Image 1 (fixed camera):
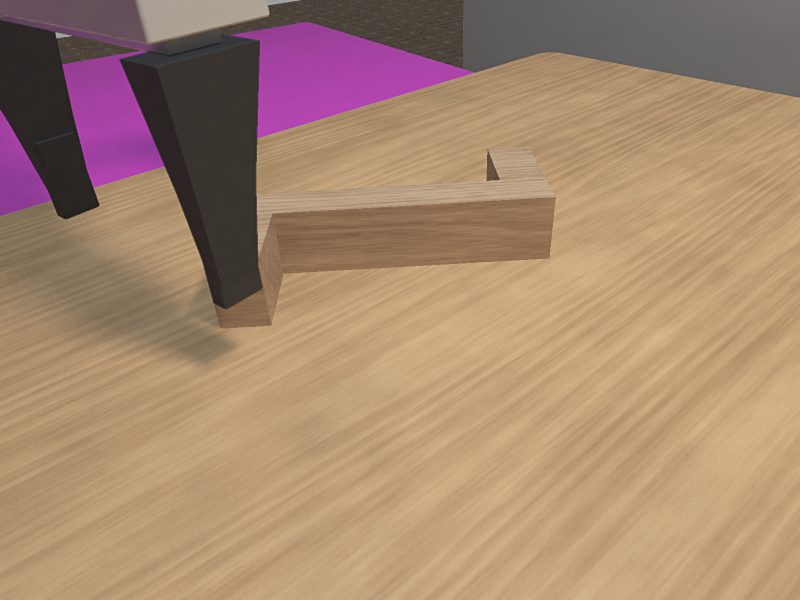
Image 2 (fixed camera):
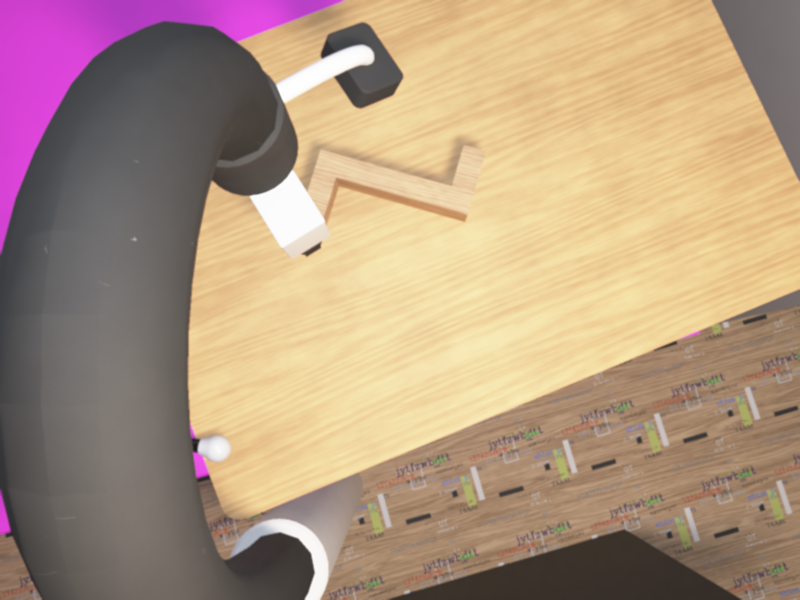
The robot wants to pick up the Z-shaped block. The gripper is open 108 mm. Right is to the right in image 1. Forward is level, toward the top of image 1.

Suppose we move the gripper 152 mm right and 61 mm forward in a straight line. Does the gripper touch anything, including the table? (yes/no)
no
